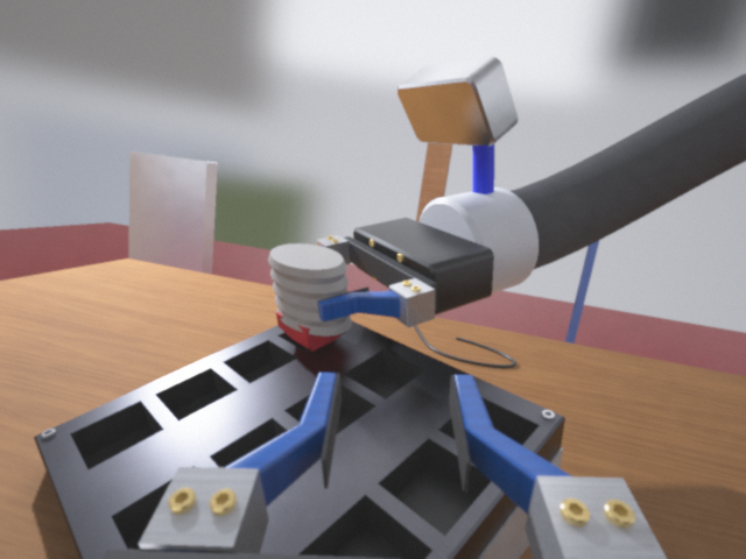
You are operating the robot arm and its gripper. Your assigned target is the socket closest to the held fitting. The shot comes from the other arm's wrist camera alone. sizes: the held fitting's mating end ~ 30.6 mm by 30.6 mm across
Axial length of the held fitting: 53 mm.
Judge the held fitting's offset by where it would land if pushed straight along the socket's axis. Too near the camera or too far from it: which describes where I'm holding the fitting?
Too near the camera.
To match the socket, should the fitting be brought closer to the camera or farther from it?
Farther
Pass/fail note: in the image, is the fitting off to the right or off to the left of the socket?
Off to the right
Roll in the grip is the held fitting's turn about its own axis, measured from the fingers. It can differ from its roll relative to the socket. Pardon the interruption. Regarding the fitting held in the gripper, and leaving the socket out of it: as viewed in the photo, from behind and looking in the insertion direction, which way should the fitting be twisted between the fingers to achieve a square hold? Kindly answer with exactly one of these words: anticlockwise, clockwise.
clockwise
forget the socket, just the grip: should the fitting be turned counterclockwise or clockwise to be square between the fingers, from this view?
clockwise
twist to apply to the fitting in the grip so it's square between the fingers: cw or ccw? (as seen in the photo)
cw
